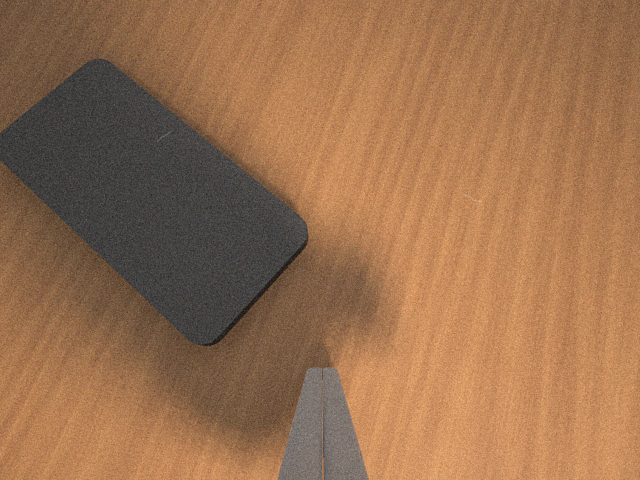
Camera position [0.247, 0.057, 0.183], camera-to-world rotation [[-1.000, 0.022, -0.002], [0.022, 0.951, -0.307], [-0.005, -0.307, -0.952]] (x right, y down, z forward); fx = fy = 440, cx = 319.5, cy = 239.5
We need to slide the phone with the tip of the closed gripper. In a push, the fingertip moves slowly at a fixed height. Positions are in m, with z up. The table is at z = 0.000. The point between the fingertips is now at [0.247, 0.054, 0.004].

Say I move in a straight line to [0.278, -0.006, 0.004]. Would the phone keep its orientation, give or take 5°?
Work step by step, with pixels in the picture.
The push goes from [322, 372] to [245, 230].
In the picture, it goes mostly up.
The center of mass is at [148, 189].
The push's line passes right of the center of mass.
Pushing up, right of the center of mass, turns it counterclockwise.
Answer: No.
